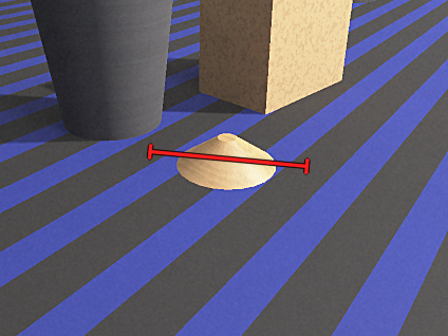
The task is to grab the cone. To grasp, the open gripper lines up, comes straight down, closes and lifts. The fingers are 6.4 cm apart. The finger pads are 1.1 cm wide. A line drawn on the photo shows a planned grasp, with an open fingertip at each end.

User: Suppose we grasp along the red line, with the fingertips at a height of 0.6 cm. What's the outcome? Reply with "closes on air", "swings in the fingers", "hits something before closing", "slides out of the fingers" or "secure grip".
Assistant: slides out of the fingers
